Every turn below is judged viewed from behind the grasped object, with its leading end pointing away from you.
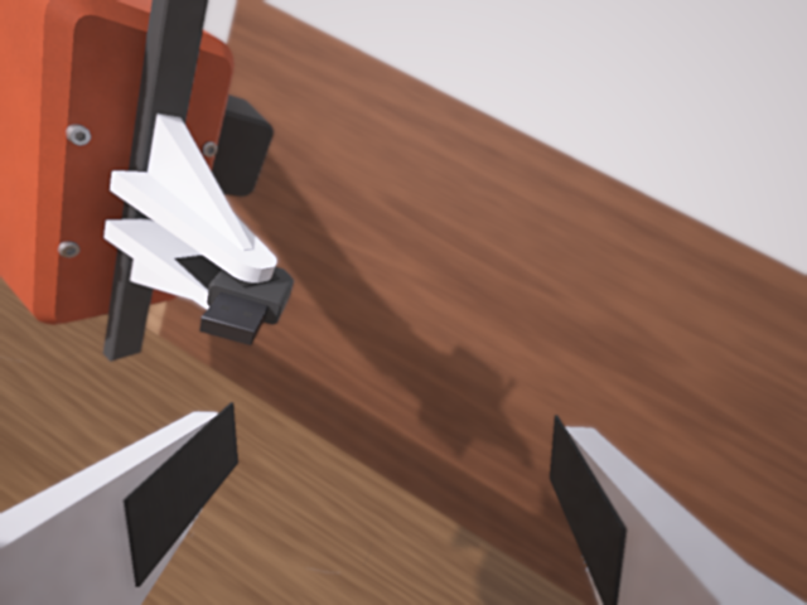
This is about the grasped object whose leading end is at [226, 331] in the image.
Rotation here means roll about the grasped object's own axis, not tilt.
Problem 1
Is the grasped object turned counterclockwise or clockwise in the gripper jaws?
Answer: clockwise
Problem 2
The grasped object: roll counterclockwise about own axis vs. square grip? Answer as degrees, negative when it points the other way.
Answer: -5
